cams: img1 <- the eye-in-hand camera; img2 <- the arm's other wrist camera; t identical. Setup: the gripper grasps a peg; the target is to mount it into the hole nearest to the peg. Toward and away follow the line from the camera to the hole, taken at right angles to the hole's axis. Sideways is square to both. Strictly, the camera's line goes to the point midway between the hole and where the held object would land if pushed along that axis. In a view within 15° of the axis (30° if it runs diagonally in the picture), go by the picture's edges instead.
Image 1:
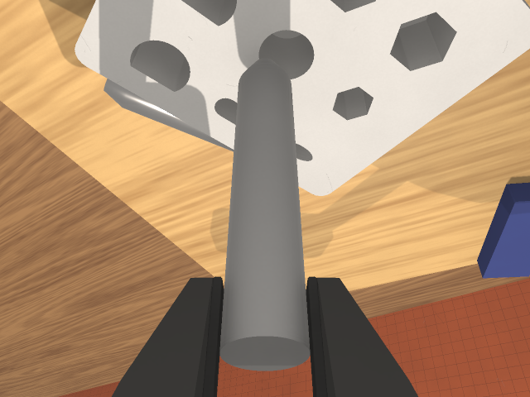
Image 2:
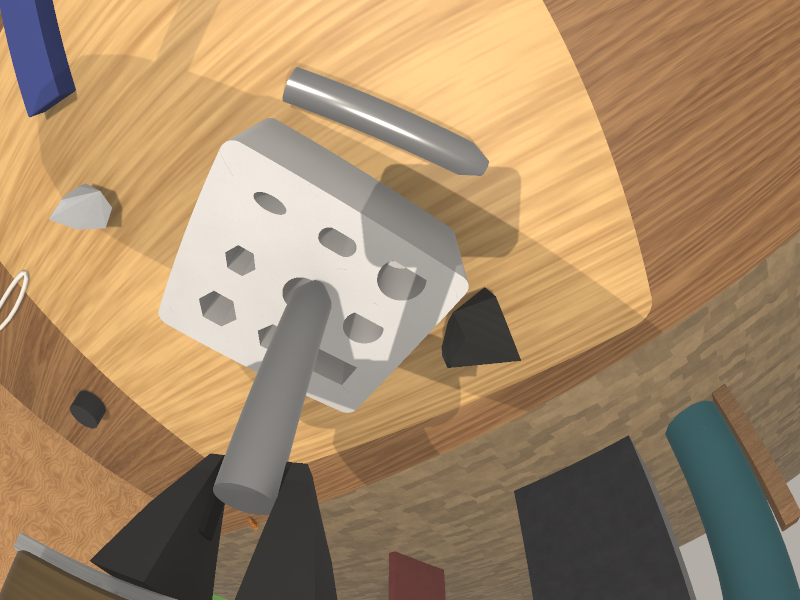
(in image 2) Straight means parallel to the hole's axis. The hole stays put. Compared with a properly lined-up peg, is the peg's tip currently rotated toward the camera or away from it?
The tip is rotated 2° toward the camera.
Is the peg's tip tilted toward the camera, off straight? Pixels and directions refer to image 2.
Yes.
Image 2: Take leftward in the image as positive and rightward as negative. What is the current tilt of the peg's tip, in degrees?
-2°
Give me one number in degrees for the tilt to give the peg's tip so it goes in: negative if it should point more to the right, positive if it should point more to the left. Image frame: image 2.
+2°
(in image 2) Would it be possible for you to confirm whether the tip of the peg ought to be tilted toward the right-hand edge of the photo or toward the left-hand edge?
It ought to be tilted toward the left-hand edge.
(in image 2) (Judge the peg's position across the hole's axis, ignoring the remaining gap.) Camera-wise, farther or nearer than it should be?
Nearer
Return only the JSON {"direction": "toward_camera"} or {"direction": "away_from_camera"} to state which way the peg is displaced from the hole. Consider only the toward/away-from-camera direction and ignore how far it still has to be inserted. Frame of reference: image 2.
{"direction": "toward_camera"}
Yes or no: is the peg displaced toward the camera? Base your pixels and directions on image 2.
Yes
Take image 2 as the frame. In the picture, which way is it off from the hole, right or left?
right
